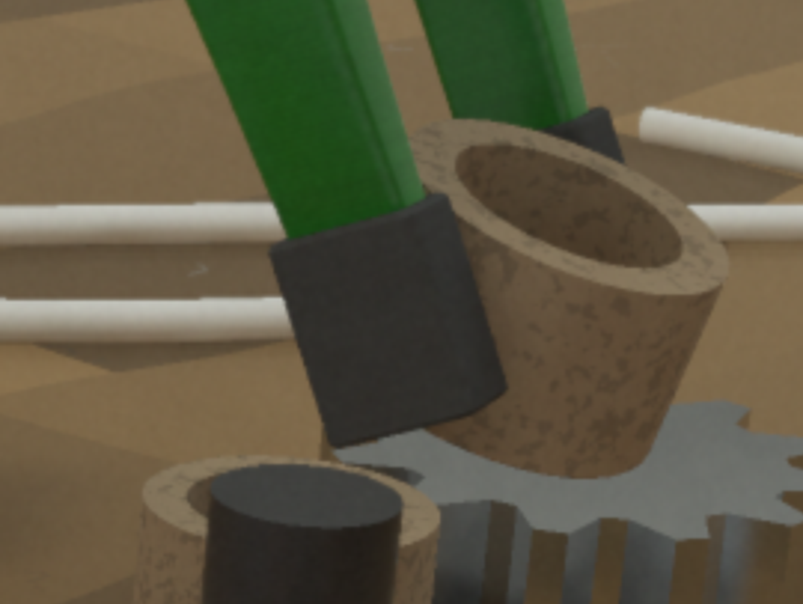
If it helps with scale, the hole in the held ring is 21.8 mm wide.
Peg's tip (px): [307, 495]
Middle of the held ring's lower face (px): [492, 388]
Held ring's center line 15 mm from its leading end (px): [552, 245]
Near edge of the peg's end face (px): [302, 526]
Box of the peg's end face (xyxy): [210, 463, 403, 527]
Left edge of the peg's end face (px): [210, 485]
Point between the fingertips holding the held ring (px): [505, 365]
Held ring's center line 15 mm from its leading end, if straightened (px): [508, 228]
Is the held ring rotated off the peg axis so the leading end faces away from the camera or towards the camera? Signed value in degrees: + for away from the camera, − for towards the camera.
7
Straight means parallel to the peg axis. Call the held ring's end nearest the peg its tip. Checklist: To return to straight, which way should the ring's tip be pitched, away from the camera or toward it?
The tip should be pitched 7° toward the camera.
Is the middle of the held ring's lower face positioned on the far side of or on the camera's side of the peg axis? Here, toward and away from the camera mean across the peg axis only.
Far side
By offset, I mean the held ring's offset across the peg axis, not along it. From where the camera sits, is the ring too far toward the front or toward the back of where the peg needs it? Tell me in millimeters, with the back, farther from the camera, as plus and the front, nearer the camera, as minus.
+2.9 mm
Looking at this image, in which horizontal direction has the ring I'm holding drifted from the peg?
To the right.
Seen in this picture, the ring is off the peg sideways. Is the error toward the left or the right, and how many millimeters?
Toward the right, 15.6 mm
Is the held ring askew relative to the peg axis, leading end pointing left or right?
Left
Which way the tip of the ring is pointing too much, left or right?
It points too much to the left.
